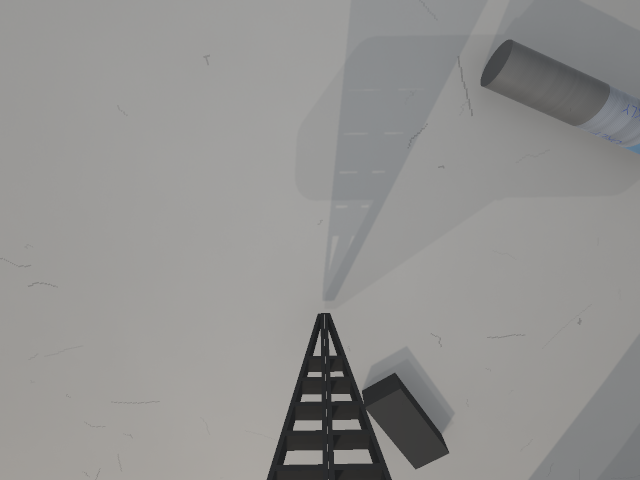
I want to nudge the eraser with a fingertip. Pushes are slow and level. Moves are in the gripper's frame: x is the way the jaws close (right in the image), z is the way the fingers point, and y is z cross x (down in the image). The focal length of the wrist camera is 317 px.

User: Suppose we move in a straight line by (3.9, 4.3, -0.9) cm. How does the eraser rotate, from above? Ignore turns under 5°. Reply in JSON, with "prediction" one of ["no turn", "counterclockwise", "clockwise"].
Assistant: {"prediction": "clockwise"}

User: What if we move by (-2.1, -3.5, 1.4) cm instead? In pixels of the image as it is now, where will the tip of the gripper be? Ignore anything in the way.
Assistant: (276, 240)
